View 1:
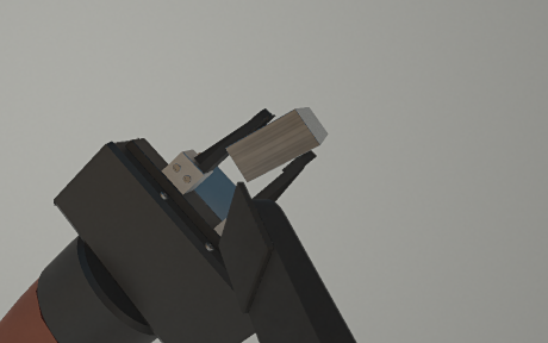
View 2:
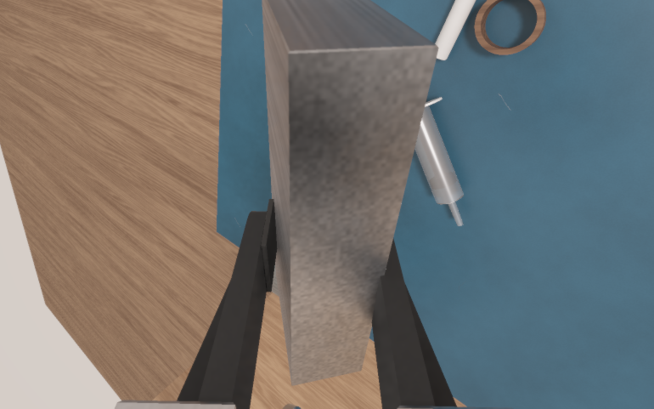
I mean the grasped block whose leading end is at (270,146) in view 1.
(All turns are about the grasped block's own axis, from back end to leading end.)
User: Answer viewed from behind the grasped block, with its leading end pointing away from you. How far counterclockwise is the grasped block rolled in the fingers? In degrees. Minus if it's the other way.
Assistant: 13
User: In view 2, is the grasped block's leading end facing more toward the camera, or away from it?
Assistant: Away
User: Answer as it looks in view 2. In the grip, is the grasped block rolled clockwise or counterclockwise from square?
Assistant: Counterclockwise
